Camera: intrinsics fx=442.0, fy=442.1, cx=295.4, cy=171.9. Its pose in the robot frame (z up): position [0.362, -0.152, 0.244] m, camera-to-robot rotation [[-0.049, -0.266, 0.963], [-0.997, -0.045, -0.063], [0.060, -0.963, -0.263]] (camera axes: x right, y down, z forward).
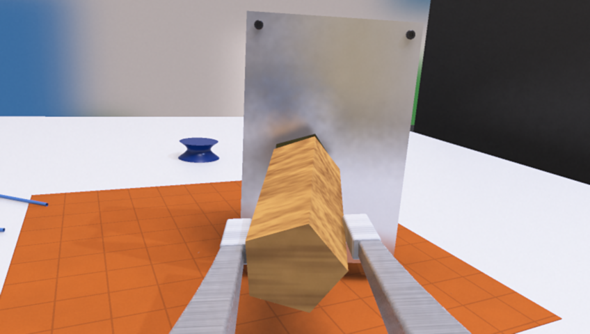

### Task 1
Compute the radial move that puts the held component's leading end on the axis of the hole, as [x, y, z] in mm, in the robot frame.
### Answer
[0.0, -0.5, -1.8]

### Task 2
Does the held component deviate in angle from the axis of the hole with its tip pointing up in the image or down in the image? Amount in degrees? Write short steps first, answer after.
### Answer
Tip at (303, 169)
50 mm back along its center line: (297, 224)
If it were straight, that would be at (313, 207)
The difference has a component of 17.6 px down in the image
At about 2.73 px/mm, that's 17.6 / 2.73 = 6.4 mm
Its rear end leans asin(6.4 / 50) = 7° that way, so its tip points up in the image
Answer: Up, 7°

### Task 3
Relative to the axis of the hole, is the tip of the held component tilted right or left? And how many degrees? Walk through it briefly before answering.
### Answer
Tip at (303, 169)
50 mm back along its center line: (297, 224)
If it were straight, that would be at (313, 207)
The difference has a component of 15.8 px left
At about 2.91 px/mm, that's 15.8 / 2.91 = 5.4 mm
Its rear end leans asin(5.4 / 50) = 6° that way, so its tip points right
Answer: Right, 6°

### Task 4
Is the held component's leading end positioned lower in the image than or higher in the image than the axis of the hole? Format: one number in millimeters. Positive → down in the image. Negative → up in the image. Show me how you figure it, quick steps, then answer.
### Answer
Tip at (303, 169), hole at (302, 164)
Gap along the axis ≈ 14.5 mm
Pushed straight in, it lands at (301, 161)
Its miss has a component of 3.6 px up in the image
Scale that way ≈ 2.01 px/mm
Offset = 3.6 / 2.01 = 1.8 mm
Answer: -1.8

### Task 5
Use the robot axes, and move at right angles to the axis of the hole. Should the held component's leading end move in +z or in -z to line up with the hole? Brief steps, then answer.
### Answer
Move right ≈ 0.4 mm, along [0.00, -1.00, 0.06]
Move down in the image ≈ 1.8 mm, along [0.00, -0.06, -1.00]
z: 0.4 × 0.06 + 1.8 × -1.0 = -1.8 mm
Answer: -z

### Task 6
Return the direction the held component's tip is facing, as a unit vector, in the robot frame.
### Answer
[0.99, -0.10, 0.14]
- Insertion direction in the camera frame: [-0.05, -0.27, 0.96]
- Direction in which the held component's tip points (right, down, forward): [0.06, -0.39, 0.92]
